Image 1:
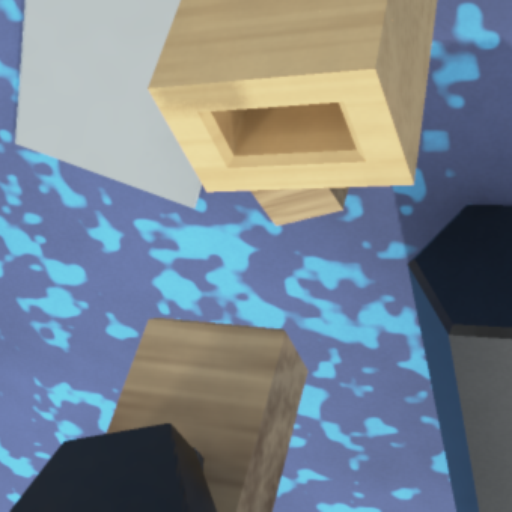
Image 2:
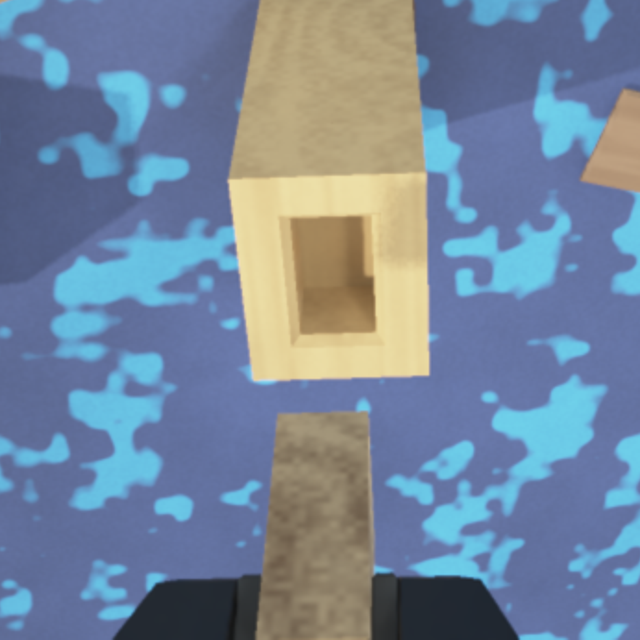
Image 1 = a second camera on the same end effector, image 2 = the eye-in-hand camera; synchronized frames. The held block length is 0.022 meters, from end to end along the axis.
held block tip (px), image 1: [229, 339]
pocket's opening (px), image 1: [281, 137]
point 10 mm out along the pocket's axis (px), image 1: [264, 208]
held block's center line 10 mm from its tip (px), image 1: [198, 438]
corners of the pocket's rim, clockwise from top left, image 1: [208, 117], [337, 108], [355, 156], [232, 162]
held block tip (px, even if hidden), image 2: [327, 474]
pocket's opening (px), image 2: [334, 283]
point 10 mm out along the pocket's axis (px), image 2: [332, 349]
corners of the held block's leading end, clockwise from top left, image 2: [285, 414], [361, 411], [367, 530], [296, 532]
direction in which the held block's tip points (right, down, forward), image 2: [0.00, -0.48, 0.87]
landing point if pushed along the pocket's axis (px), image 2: [334, 280]
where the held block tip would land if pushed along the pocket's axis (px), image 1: [279, 137]

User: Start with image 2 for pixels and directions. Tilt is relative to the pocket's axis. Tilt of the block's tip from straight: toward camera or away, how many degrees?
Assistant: Away, 4°

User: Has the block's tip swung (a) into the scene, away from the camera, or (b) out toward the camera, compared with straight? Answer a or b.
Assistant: a

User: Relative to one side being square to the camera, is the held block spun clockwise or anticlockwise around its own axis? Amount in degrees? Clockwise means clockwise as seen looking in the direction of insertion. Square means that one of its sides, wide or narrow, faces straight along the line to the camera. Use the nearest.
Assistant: anticlockwise, 5°

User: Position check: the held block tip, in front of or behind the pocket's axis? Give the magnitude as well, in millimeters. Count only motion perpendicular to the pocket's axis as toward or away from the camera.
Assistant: in front, 0.3 mm
